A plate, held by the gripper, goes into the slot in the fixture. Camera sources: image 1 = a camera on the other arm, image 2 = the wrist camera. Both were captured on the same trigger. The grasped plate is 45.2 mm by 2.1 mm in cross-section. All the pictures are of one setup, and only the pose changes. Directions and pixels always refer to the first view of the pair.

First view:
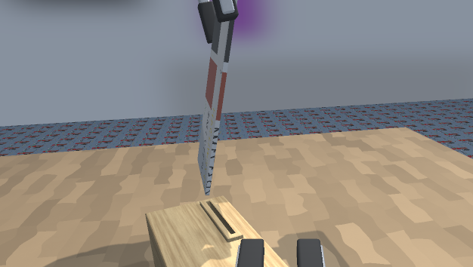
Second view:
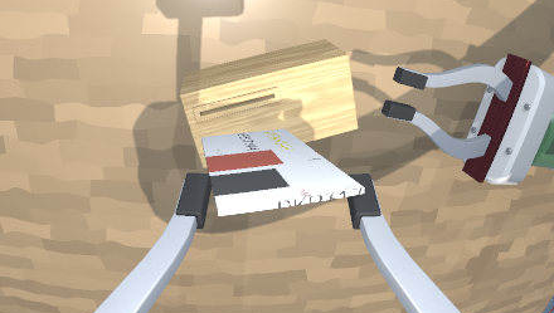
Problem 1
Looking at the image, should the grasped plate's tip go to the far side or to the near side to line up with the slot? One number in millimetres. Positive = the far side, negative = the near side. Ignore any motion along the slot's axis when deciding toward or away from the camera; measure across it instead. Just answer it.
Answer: 2

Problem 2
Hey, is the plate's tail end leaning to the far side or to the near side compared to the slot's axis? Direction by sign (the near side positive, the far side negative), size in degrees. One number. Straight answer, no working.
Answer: 4

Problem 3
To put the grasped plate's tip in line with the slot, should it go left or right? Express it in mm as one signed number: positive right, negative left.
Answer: 7

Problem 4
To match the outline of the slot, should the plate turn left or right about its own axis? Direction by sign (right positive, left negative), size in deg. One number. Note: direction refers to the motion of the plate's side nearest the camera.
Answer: 11

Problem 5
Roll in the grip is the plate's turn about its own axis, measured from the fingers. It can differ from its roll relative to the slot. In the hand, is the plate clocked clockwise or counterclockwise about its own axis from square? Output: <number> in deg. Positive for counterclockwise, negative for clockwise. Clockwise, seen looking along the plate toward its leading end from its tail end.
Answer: 3

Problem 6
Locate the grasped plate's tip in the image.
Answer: (202,176)

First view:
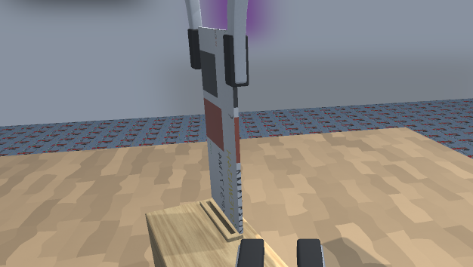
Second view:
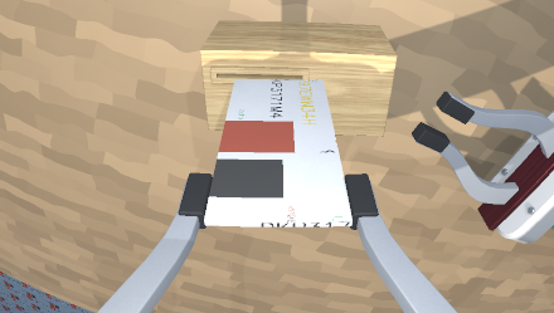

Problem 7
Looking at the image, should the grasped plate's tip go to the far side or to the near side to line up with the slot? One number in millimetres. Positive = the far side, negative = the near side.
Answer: 10

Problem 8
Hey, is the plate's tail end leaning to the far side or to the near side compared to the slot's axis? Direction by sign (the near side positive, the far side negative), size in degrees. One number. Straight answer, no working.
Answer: 3

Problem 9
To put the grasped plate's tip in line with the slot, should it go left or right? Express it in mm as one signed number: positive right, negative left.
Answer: -4

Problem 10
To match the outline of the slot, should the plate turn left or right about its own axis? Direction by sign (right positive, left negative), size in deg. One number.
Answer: 0

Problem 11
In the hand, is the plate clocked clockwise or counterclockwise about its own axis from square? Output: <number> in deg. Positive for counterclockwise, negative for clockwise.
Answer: 0

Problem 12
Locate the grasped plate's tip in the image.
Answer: (226,213)

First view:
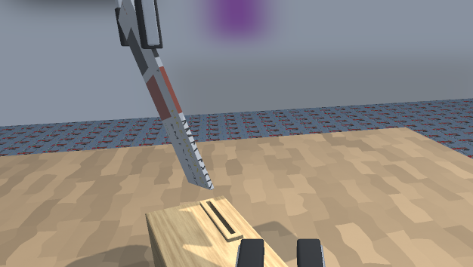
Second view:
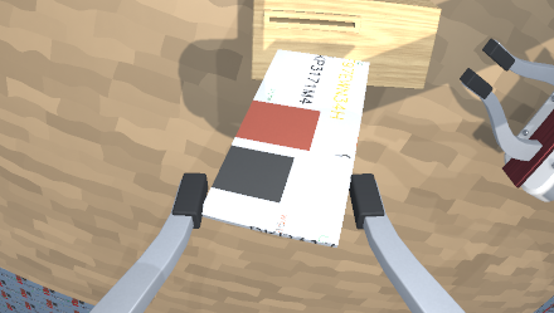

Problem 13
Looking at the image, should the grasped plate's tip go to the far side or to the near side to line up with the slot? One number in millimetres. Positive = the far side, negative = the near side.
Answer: 7

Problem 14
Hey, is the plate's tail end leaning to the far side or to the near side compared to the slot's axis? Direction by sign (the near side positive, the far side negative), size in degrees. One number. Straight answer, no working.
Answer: -11

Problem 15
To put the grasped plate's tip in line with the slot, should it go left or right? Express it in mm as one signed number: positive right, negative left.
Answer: 9

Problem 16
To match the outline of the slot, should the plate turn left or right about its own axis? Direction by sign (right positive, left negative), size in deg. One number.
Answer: -3

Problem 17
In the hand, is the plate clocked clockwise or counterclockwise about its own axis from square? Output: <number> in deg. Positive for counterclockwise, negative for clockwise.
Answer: 2

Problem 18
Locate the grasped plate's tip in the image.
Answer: (200,185)

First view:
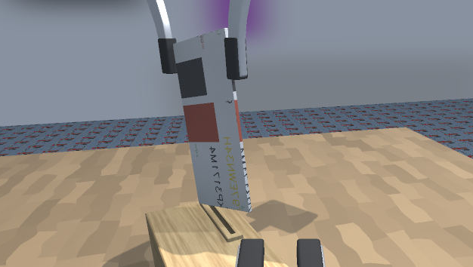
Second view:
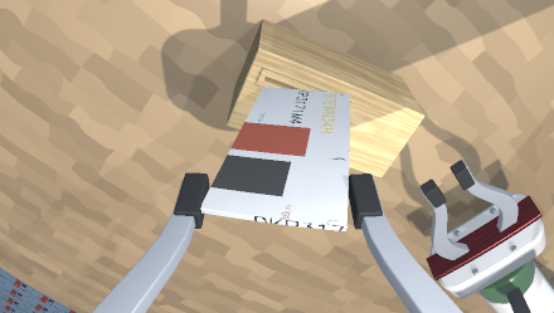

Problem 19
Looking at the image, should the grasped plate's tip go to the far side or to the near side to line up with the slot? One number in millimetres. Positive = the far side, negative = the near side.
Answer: -2

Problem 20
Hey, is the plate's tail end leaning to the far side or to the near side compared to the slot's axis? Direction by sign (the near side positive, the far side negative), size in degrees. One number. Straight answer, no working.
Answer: -10

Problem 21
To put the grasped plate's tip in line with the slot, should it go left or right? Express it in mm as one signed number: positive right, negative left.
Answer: -3

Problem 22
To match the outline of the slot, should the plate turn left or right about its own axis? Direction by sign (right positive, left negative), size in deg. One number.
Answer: -23

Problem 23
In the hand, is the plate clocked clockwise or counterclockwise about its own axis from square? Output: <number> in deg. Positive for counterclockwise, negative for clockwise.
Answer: 0

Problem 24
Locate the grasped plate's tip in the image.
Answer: (223,207)

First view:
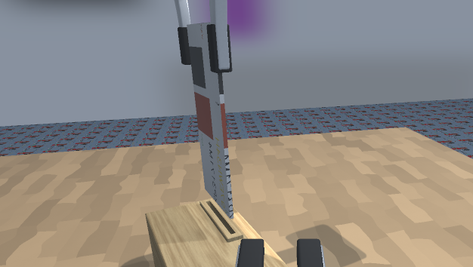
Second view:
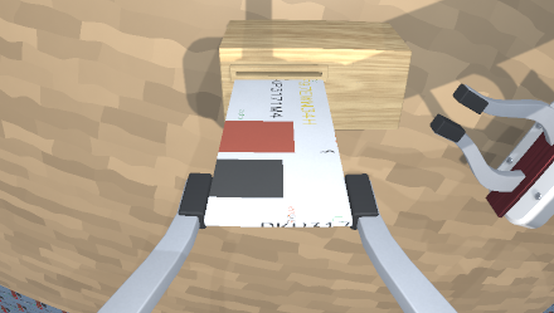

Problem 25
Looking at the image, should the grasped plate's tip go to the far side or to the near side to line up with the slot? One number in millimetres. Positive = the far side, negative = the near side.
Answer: 0

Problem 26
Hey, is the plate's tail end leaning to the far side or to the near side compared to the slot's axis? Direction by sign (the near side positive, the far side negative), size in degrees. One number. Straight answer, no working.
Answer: 0

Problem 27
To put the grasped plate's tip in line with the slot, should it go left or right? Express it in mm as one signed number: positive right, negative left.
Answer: 0

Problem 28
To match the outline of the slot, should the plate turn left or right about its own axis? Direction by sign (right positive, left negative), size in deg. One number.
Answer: 0

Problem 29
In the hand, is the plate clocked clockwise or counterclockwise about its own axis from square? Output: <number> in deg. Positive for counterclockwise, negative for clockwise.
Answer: 0

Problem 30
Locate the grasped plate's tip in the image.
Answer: (218,202)

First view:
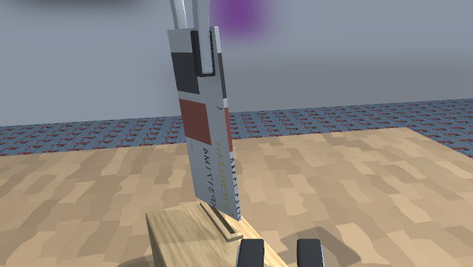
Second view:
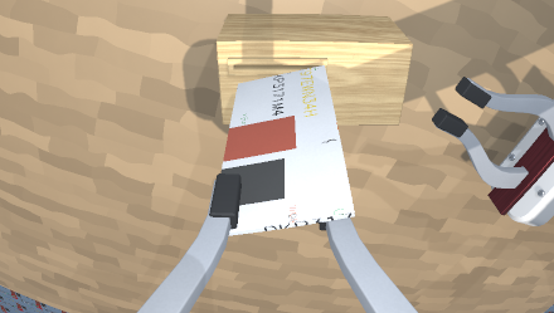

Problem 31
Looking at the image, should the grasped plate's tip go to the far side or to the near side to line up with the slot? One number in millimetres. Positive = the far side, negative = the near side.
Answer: 2

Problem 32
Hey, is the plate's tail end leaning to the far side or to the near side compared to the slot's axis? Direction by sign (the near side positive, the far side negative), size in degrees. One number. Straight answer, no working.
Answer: 0

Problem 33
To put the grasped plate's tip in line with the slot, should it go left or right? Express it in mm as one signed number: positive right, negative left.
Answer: 1

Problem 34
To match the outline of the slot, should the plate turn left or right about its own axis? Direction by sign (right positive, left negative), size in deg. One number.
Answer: -14

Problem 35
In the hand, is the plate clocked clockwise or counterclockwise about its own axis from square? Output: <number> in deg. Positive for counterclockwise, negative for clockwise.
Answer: 14

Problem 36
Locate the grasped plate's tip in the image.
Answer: (216,207)
